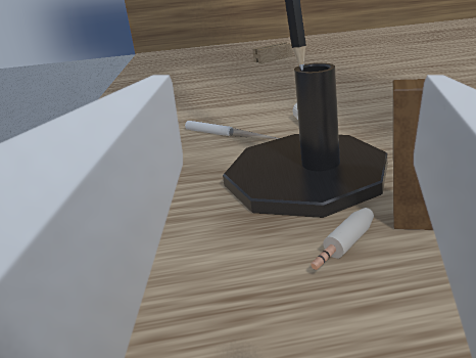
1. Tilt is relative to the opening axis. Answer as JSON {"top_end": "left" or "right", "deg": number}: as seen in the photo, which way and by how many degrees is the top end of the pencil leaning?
{"top_end": "left", "deg": 4}
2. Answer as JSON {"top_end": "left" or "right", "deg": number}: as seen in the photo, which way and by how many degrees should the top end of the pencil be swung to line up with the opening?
{"top_end": "right", "deg": 4}
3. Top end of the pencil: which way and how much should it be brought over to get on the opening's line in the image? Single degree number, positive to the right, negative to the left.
4°
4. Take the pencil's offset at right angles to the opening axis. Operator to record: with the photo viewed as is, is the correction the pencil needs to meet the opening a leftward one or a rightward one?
Rightward
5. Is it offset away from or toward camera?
Toward
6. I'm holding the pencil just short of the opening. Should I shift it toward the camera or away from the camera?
I should shift it away from the camera.
